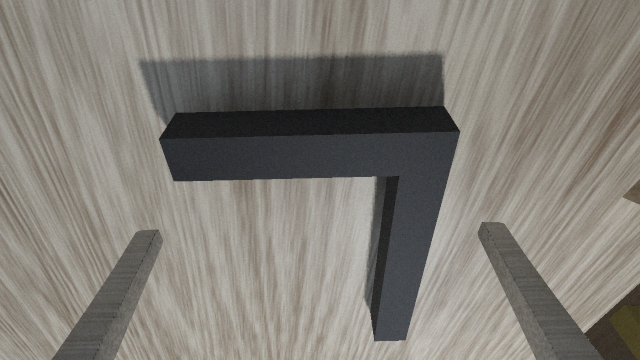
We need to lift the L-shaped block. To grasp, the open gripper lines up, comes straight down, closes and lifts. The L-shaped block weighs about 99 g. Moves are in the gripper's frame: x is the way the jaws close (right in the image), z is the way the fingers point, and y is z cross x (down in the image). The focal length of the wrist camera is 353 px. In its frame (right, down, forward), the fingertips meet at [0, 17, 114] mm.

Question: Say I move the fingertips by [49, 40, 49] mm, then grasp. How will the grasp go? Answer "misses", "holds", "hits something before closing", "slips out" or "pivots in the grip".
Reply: holds
